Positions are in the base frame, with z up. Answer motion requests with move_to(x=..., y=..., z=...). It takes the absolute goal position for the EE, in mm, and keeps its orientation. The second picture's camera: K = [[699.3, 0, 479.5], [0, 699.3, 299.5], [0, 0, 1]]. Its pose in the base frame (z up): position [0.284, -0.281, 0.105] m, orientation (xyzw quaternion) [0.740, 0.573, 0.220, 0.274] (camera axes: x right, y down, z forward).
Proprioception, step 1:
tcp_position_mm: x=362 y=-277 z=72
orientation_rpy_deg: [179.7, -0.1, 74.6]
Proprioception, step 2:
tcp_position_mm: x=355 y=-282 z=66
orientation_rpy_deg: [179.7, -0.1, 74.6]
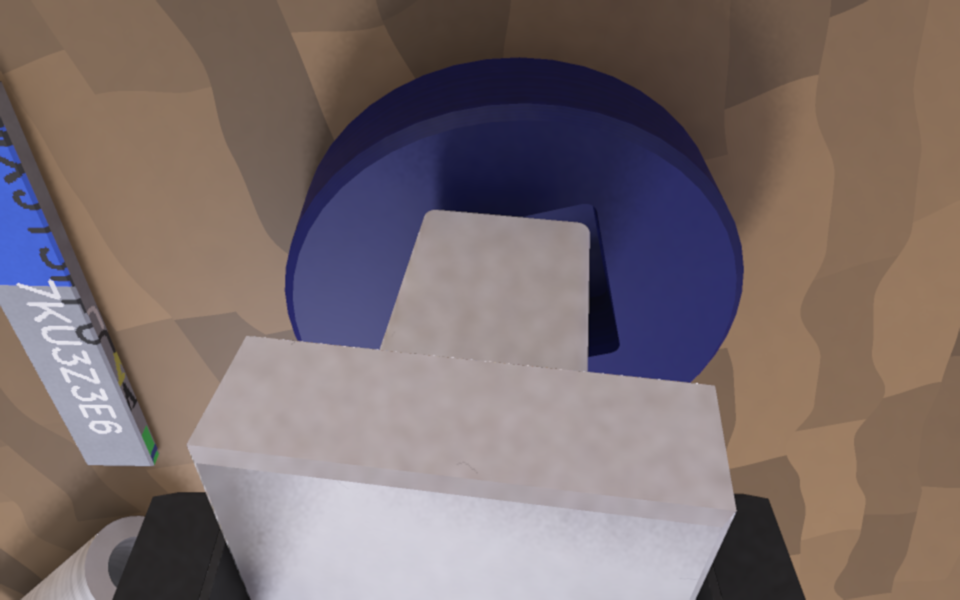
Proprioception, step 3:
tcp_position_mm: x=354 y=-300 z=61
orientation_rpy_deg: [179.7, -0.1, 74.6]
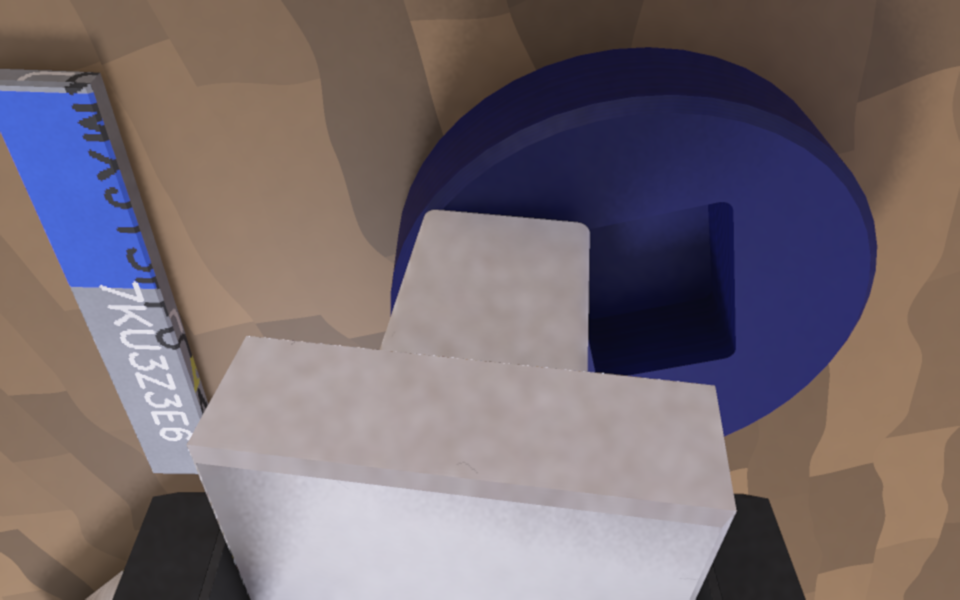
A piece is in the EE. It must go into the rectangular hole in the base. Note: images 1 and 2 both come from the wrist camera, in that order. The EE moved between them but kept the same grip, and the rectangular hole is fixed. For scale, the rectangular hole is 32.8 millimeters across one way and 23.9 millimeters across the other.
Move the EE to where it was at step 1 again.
move_to(x=362, y=-277, z=72)
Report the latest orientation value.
[179.7, -0.1, 74.6]
